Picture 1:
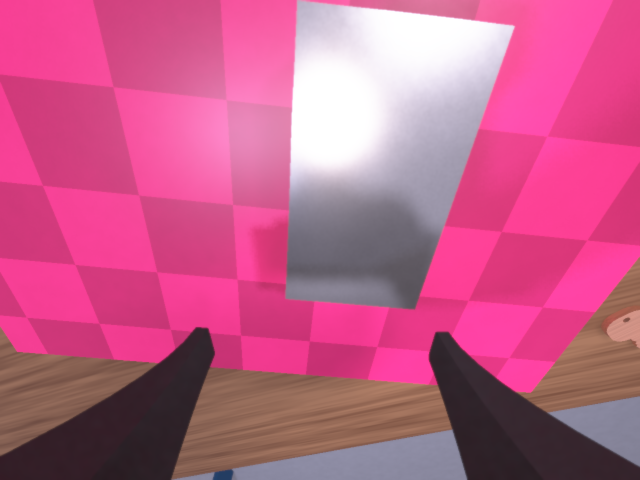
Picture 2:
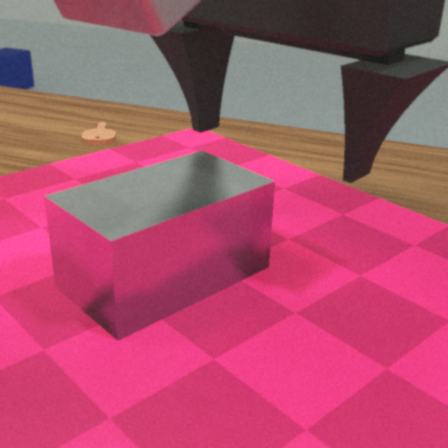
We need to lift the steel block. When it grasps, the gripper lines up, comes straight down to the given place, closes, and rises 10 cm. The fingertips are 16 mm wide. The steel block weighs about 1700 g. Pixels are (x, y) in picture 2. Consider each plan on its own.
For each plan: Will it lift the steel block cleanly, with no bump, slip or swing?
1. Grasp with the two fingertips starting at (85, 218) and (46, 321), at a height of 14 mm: No
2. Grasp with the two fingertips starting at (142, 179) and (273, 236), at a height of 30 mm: No
